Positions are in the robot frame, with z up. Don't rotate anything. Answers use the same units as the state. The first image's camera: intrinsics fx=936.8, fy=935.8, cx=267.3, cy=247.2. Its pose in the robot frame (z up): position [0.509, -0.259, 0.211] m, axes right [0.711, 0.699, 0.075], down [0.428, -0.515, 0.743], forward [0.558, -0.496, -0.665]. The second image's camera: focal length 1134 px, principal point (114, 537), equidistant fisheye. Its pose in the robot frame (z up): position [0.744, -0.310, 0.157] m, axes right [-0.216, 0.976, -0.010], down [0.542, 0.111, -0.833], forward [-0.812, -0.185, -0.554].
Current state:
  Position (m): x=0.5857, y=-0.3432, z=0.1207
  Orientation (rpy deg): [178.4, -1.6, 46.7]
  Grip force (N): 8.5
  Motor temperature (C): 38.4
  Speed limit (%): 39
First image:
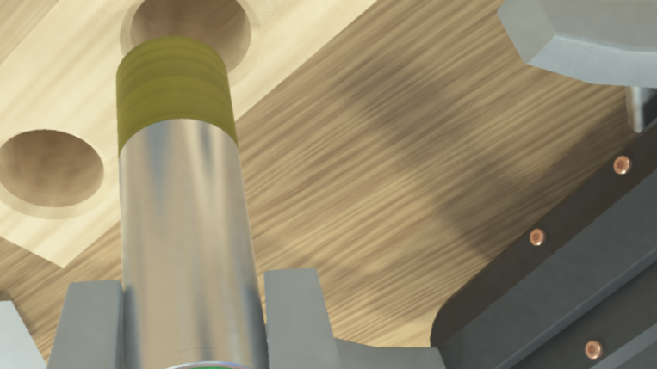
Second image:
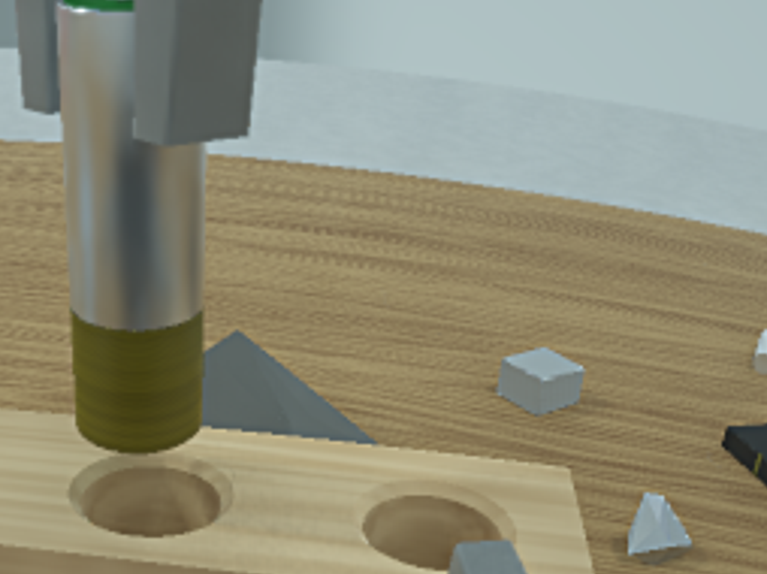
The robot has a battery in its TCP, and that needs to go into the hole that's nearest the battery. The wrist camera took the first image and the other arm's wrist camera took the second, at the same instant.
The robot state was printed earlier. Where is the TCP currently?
x=0.5857, y=-0.3432, z=0.1207
